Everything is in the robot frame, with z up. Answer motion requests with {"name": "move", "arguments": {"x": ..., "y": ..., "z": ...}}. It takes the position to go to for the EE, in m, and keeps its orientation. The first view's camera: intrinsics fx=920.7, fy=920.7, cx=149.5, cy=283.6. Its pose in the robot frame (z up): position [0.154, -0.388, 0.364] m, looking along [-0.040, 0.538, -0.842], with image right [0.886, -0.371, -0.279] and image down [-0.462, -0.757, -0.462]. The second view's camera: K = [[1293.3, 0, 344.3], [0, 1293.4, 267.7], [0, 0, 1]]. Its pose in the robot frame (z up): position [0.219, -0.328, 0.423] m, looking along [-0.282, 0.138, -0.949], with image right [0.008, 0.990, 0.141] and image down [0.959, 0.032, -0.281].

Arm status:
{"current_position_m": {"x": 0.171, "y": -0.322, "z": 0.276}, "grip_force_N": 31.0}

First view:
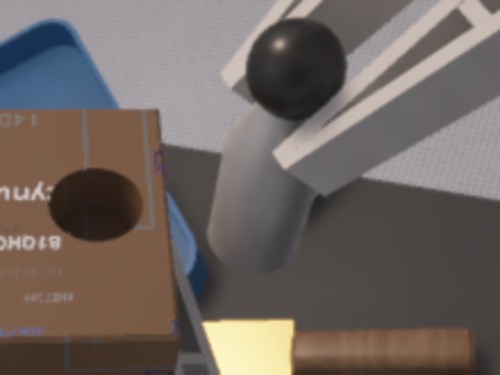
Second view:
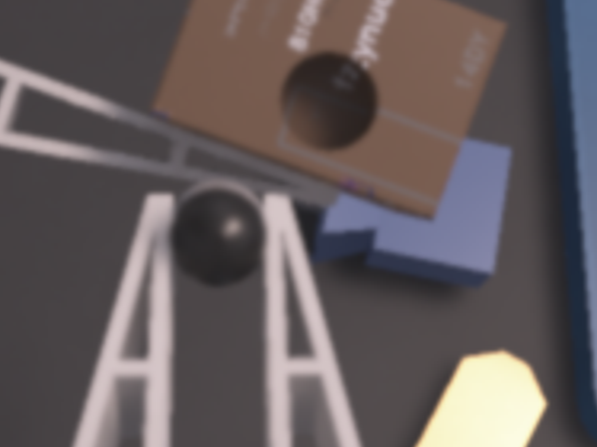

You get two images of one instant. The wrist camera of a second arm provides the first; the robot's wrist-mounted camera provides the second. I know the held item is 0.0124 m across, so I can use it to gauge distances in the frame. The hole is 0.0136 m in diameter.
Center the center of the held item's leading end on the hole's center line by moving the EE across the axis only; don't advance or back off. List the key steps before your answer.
Now at {"x": 0.171, "y": -0.322, "z": 0.276}
Move by {"x": -0.016, "y": 0.015, "z": 0.007}
x: 0.171 - 0.016 = 0.155
y: -0.322 + 0.015 = -0.307
z: 0.276 + 0.007 = 0.283
So: {"name": "move", "arguments": {"x": 0.155, "y": -0.307, "z": 0.283}}
